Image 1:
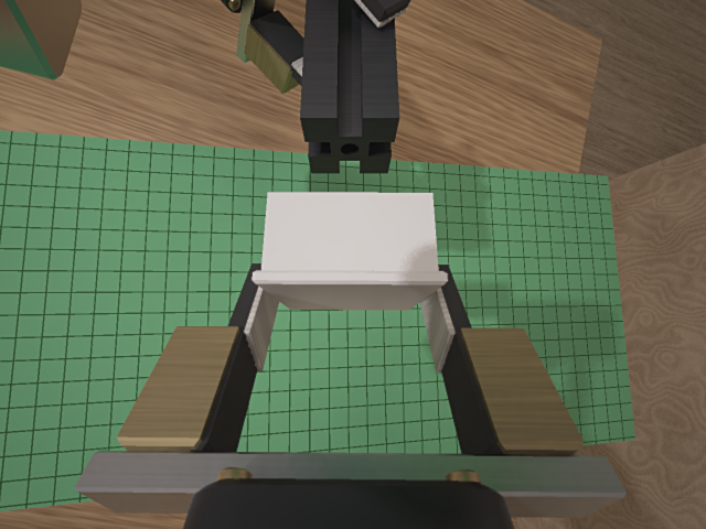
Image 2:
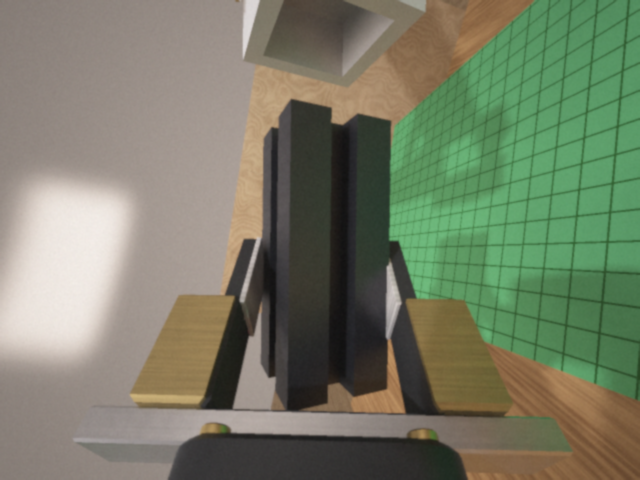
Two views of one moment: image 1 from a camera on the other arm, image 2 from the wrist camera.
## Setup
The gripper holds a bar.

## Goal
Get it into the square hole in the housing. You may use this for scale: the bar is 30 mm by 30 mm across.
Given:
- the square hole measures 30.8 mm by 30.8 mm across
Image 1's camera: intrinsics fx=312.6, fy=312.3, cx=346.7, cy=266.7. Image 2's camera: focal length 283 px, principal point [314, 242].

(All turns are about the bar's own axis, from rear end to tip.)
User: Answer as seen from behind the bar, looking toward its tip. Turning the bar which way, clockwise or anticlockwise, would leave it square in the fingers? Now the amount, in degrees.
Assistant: anticlockwise, 24°

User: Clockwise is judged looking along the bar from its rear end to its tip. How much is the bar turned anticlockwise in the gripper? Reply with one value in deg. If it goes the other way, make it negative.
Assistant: -24

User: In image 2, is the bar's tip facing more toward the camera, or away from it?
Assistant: away
